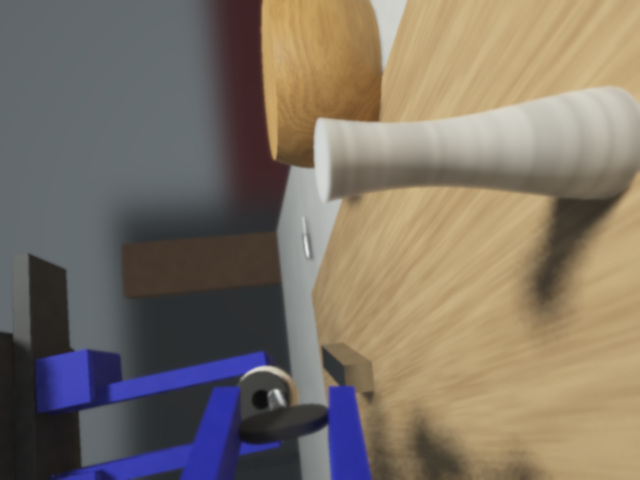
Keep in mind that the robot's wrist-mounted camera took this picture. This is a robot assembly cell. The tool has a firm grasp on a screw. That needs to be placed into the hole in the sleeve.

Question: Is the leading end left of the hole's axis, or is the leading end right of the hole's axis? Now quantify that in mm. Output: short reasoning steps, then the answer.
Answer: Leading end at (276, 397), hole at (261, 399)
Gap along the axis ≈ 0.8 mm
Pushed straight in, it lands at (276, 397)
Its miss has a component of 15.1 px right
Scale that way ≈ 4.15 px/mm
Offset = 15.1 / 4.15 = 3.6 mm
Answer: Right, 3.6 mm
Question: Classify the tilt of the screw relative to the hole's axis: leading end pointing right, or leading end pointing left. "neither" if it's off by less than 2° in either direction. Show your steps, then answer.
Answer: Leading end at (276, 397)
20 mm back along its center line: (283, 422)
If it were straight, that would be at (269, 399)
The difference has a component of 14.7 px right
At about 5.06 px/mm, that's 14.7 / 5.06 = 2.9 mm
Its rear end leans asin(2.9 / 20) = 8° that way, so its leading end points left
Answer: Left
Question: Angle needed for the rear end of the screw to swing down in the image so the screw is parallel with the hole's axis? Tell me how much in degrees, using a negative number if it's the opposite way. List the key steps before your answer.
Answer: Leading end at (276, 397)
20 mm back along its center line: (283, 422)
If it were straight, that would be at (269, 399)
The difference has a component of 23.6 px down in the image
At about 5.36 px/mm, that's 23.6 / 5.36 = 4.4 mm
Its rear end leans asin(4.4 / 20) = 13° that way, so its leading end points up in the image
Answer: -13
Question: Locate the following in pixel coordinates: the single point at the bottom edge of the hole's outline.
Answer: (260, 409)
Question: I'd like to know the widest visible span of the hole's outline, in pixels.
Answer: 21 px
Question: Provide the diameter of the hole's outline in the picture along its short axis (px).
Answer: 19 px
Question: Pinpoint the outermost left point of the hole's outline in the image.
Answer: (251, 399)
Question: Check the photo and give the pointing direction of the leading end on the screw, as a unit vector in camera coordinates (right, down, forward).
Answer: [-0.16, 0.07, 0.98]
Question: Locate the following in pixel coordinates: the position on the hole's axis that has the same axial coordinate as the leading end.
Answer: (260, 399)
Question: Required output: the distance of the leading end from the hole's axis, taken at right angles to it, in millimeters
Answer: 3.7 mm
